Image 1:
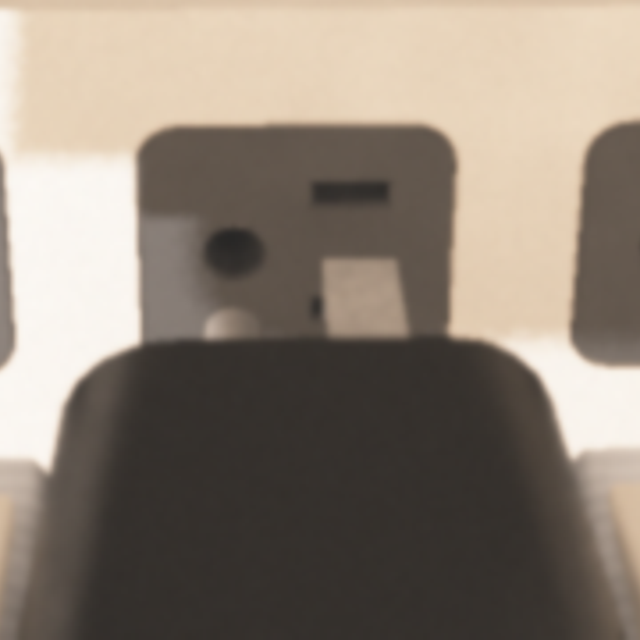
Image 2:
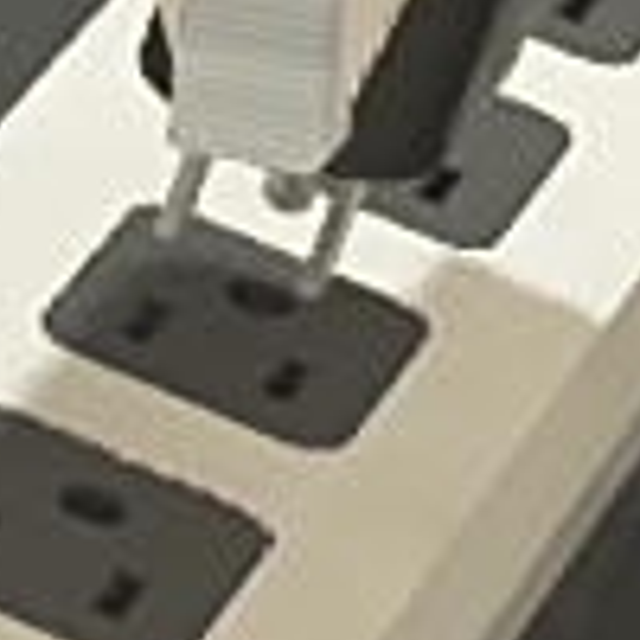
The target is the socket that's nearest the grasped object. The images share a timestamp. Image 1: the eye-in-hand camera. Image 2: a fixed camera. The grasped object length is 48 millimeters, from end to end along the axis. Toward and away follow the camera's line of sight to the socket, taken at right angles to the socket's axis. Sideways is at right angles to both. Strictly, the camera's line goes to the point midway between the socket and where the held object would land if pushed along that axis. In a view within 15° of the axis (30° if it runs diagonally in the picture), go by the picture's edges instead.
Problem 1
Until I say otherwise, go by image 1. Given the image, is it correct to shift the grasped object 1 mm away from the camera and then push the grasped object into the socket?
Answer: No. That move goes the wrong way. Shift the grasped object 1 mm towards the camera. Then guide it straight in.
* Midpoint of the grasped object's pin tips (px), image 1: (299, 326)
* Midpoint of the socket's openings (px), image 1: (295, 252)
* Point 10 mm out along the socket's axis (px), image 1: (299, 324)
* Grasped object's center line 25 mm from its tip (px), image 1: (312, 570)
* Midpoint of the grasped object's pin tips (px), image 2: (262, 230)
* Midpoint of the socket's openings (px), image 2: (236, 324)
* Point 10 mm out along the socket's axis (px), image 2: (274, 225)
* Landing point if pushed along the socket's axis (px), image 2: (227, 321)
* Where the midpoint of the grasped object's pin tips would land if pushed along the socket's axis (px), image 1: (295, 260)
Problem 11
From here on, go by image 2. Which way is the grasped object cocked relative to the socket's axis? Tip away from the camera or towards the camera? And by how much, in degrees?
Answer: 0°
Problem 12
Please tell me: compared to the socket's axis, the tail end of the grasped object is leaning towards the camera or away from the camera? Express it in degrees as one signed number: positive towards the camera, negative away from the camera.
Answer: 0
